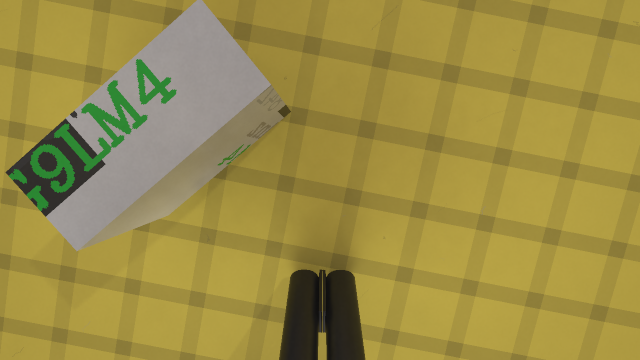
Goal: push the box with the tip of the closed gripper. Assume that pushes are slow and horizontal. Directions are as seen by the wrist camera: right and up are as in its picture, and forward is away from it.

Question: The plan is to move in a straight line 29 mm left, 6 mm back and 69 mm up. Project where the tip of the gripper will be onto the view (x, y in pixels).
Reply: [249, 108]

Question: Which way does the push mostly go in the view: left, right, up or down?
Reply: up

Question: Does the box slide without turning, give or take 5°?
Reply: No.
